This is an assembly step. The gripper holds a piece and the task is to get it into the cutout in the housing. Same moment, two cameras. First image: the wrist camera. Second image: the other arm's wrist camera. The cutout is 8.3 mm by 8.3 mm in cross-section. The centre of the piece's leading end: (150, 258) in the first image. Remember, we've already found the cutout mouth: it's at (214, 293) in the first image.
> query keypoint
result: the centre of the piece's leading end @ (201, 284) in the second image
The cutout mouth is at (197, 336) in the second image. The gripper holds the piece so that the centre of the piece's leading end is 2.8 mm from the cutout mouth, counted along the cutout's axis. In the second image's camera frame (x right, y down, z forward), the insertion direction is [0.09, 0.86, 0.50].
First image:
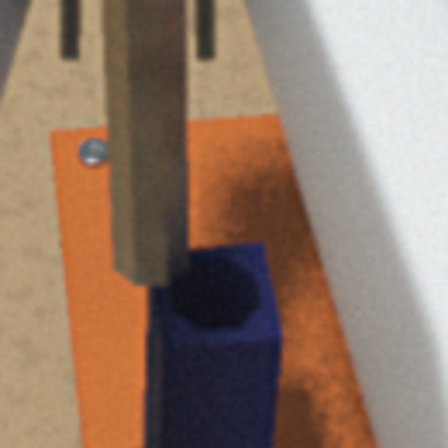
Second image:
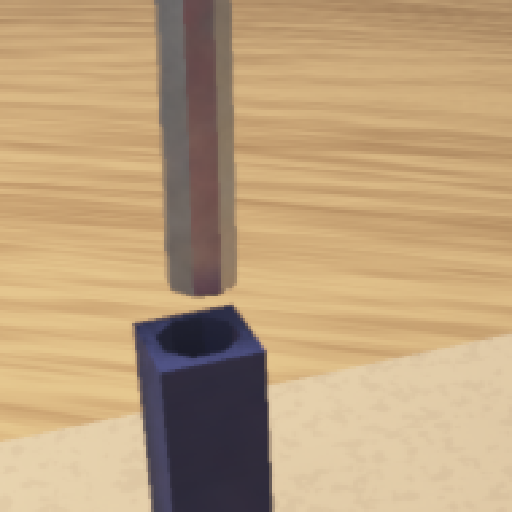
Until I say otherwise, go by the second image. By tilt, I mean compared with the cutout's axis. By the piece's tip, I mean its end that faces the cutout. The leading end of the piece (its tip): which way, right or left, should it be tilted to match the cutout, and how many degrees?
Right, 2°

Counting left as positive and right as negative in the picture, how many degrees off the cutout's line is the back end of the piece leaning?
-2°

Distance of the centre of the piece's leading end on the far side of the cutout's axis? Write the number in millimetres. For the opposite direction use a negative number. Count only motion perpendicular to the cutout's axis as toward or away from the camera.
6.2

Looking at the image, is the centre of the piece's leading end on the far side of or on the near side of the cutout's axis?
Far side

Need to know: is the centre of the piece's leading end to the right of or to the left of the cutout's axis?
Right

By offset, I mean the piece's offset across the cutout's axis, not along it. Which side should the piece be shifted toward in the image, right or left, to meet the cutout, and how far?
Left, 0.8 mm

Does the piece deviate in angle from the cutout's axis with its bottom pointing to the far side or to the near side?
Near side
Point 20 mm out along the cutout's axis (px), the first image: (223, 146)
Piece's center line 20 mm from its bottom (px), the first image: (146, 101)
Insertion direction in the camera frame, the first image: [-0.02, 0.80, 0.59]
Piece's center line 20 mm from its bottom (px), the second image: (196, 104)
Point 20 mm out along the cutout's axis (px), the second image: (184, 157)
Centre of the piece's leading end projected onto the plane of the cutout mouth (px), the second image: (203, 308)
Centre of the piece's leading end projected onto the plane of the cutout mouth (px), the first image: (150, 278)

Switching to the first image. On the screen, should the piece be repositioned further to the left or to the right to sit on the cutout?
It should be repositioned further to the right.

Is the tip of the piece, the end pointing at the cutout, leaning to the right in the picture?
Yes

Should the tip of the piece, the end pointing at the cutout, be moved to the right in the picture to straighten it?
No
